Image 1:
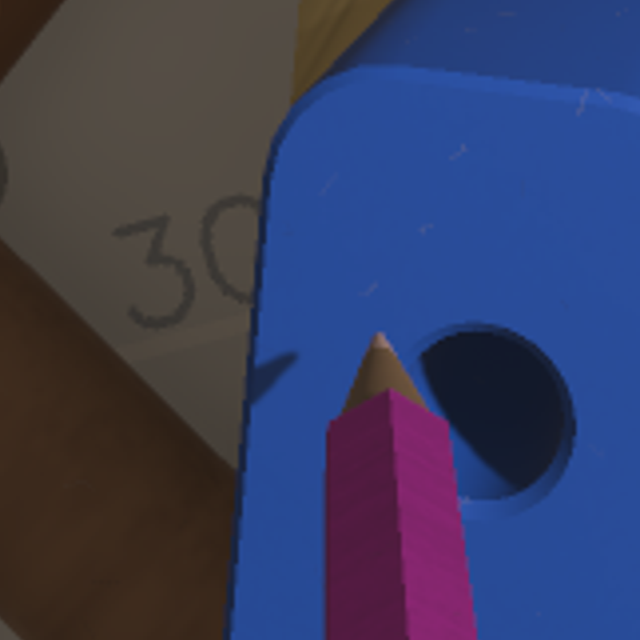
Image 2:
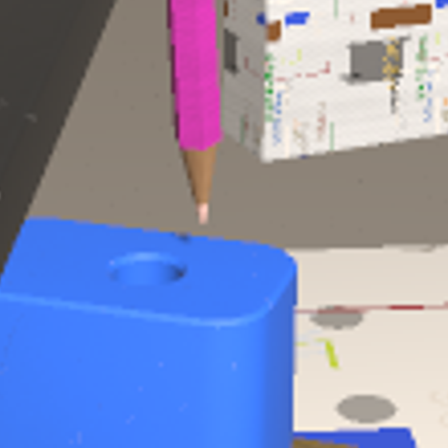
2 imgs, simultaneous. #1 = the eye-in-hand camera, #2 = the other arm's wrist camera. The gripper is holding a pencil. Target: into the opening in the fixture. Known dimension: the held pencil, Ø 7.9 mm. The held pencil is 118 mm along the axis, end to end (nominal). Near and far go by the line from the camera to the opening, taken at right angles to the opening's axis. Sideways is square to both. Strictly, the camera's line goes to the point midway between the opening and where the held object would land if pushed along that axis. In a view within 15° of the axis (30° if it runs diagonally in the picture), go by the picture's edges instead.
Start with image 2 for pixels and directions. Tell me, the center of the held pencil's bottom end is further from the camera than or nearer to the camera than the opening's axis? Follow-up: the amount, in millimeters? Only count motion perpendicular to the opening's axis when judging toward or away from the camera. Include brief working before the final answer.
Image 2: leading end at (202, 221), opening at (147, 269)
Image 1: leading end at (378, 339), opening at (477, 421)
Let g be the gap along the axis, d the offset away from image 2's camera, and s the offset to the right in image 2
s ≈ 9.0 mm
In image 2 it looks 7.4 mm out along the axis: 0.92 g + 0.39 d - 0.01 s = 7.4
In image 1 it looks -8.0 mm across the axis (right is positive): -0.82 d - 0.57 s = -8.0
Solving: g = 6.7 mm, d = 3.5 mm
So: 3.5 mm further
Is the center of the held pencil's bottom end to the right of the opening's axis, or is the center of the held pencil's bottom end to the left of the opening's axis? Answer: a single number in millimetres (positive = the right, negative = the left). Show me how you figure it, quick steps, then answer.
Leading end at (202, 221), opening at (147, 269)
Gap along the axis ≈ 6.7 mm
Pushed straight in, it lands at (201, 260)
Its miss has a component of 54.7 px to the right
Scale that way ≈ 6.1 px/mm
Offset = 54.7 / 6.1 = 9.0 mm
So: 9.0
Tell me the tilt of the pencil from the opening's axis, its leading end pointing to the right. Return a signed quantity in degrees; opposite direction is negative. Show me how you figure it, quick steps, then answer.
Leading end at (202, 221)
30 mm back along its center line: (193, 65)
If it were straight, that would be at (206, 46)
The difference has a component of 13.0 px to the left
At about 6.21 px/mm, that's 13.0 / 6.21 = 2.1 mm
Its tail end leans asin(2.1 / 30) = 4° that way, so its leading end points to the right
So: 4
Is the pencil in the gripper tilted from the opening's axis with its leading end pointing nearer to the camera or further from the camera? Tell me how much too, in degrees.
14° further
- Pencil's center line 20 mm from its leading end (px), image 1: (388, 486)
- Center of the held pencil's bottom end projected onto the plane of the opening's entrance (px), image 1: (400, 300)
